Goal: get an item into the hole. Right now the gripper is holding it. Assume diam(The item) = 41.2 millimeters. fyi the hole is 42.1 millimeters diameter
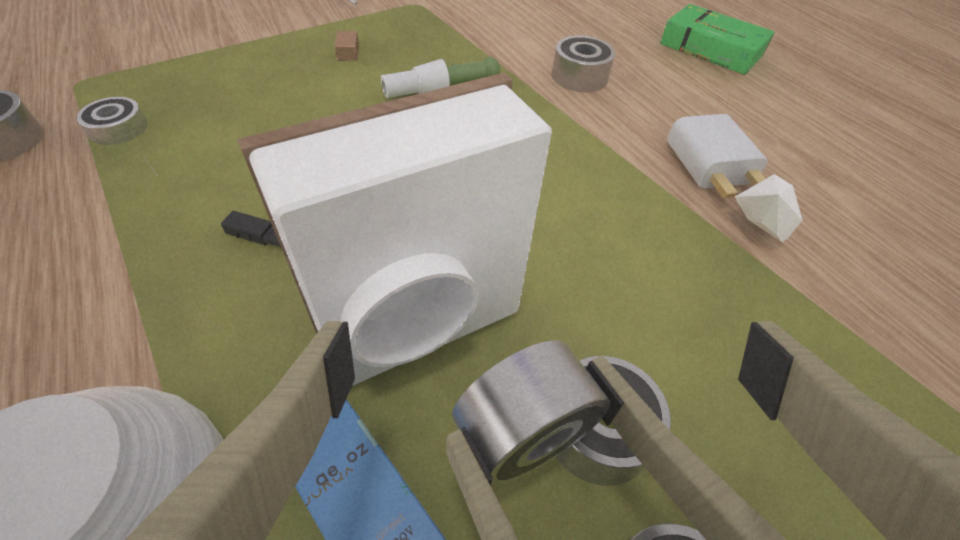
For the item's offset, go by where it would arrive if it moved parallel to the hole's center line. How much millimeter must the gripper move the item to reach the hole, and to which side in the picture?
16 mm to the left
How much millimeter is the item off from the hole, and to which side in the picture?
16 mm to the right
